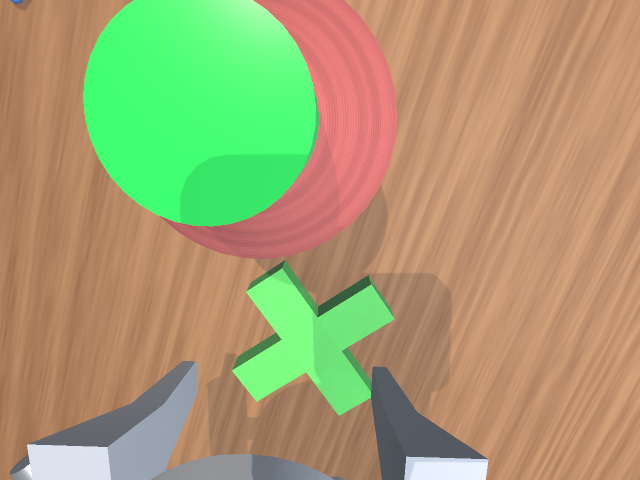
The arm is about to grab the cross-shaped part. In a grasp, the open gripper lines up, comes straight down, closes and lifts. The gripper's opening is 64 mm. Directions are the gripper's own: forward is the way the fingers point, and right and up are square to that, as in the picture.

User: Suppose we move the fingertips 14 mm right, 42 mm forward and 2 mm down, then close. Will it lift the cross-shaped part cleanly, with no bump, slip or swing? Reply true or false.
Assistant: true
